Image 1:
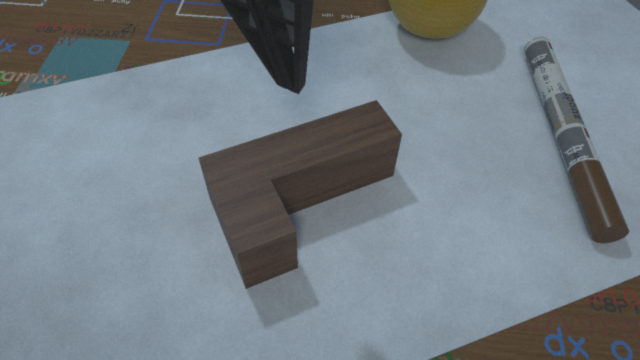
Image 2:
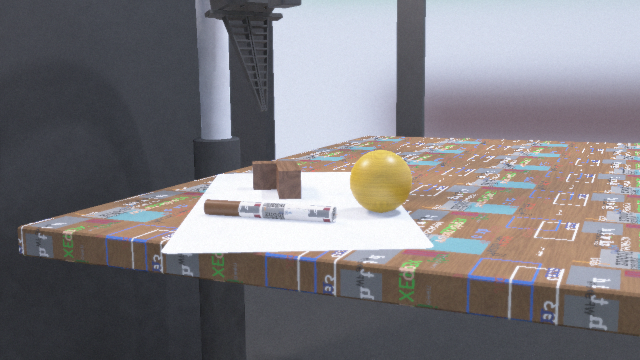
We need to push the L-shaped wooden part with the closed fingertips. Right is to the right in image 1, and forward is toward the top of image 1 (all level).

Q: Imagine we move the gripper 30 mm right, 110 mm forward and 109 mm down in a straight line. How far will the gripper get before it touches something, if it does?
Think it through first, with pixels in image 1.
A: Path of the gripper's tip: (291, 84) to (349, 95)
Height above the table: 99 mm to -9 mm
After 144 mm, a finger hits the table at (345, 96).
Answer: About 144 mm
